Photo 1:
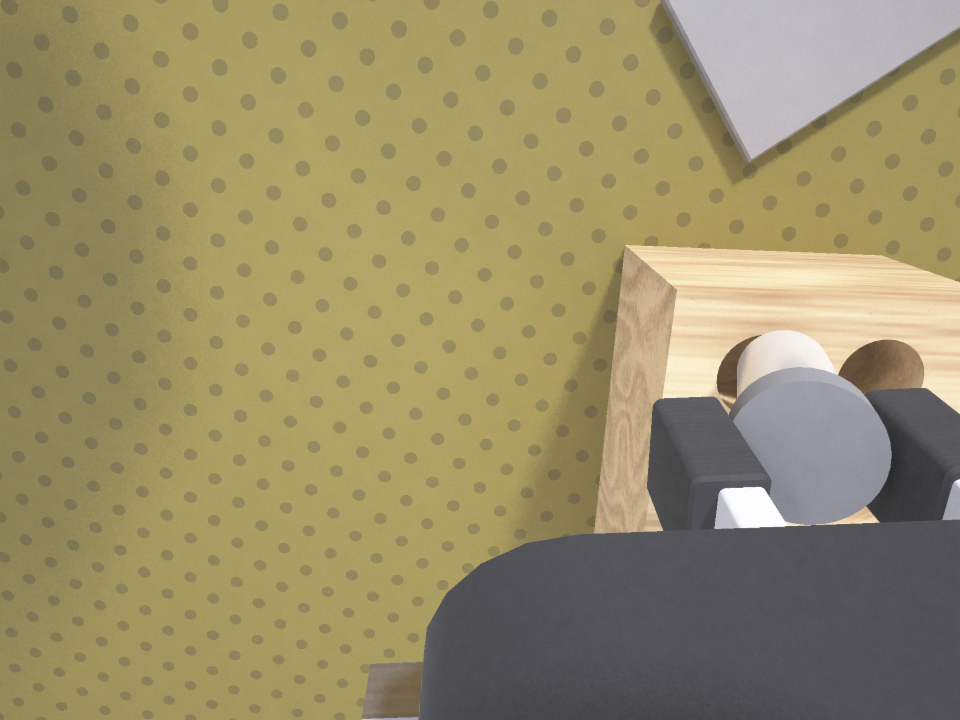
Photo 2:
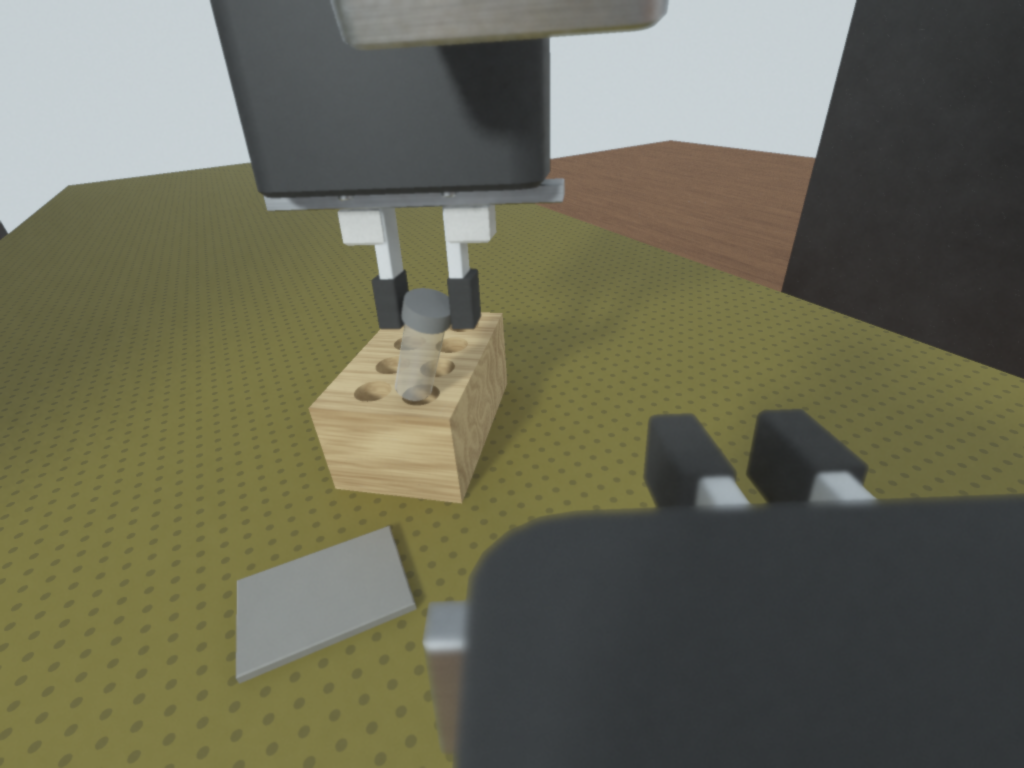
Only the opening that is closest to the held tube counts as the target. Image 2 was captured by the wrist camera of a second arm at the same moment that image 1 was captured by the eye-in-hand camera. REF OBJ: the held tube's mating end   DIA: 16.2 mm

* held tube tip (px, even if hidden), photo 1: (782, 371)
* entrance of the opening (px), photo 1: (760, 376)
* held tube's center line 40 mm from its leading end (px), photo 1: (800, 438)
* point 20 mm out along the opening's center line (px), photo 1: (805, 417)
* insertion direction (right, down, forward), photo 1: [0.00, -0.32, 0.95]
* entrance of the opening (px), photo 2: (420, 394)
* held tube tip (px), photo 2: (413, 389)
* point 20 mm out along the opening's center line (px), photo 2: (413, 356)
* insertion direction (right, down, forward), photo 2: [0.06, 0.83, 0.55]
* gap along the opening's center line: 4.7 mm
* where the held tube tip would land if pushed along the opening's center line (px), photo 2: (414, 397)
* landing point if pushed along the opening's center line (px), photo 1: (772, 363)

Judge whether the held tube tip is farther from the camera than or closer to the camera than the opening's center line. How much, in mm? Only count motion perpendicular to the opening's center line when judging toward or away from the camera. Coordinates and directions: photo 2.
closer, 1.7 mm

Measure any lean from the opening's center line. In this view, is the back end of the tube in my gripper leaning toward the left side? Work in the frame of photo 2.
No

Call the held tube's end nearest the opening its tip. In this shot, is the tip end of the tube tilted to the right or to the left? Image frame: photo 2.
It's tilted to the left.

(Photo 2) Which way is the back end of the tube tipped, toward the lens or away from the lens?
Toward the lens

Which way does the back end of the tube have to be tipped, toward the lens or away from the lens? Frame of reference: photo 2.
Away from the lens

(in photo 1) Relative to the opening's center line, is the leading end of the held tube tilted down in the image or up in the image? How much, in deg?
down, 5 degrees

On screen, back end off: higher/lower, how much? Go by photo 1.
Higher, 5°
